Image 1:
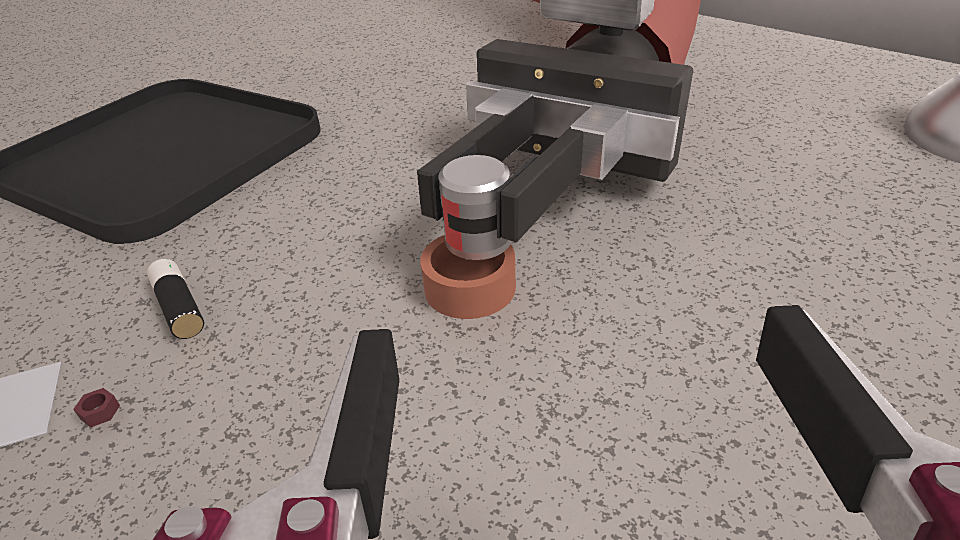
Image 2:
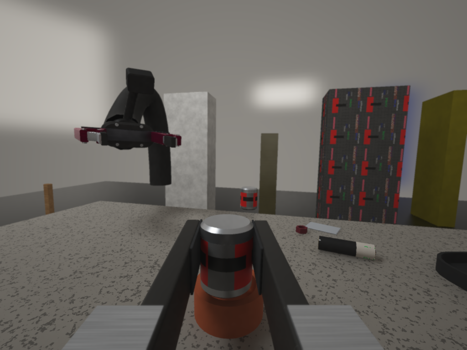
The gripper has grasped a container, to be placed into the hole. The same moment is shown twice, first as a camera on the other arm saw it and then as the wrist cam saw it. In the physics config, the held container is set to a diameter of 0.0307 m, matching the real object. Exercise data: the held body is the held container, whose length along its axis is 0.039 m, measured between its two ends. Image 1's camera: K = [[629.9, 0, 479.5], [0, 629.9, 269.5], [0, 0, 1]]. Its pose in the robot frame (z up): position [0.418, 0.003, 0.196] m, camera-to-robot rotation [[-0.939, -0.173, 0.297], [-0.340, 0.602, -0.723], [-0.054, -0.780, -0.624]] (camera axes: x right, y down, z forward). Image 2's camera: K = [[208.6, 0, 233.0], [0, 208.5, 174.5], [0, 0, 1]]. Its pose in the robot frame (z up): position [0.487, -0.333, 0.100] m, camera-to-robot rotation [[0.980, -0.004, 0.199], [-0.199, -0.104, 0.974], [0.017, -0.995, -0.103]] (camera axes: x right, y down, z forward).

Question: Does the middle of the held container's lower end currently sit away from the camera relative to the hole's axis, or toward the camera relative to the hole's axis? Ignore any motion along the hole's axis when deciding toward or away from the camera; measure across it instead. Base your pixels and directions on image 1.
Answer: away
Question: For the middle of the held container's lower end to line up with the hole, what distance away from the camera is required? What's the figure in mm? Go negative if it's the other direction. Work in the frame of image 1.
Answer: -5
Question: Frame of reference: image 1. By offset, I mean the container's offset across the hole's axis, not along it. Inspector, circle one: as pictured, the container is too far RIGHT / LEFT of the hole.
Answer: Right
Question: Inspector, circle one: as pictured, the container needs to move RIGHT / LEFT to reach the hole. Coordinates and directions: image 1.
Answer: Left
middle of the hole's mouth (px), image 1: (467, 257)
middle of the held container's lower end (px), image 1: (478, 243)
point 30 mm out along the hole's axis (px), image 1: (463, 202)
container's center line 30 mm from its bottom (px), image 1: (474, 187)
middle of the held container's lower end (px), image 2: (226, 283)
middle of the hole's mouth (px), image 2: (229, 281)
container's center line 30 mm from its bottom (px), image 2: (226, 235)
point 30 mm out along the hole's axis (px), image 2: (229, 236)
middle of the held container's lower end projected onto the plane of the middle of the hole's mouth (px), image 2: (226, 289)
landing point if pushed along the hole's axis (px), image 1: (479, 249)
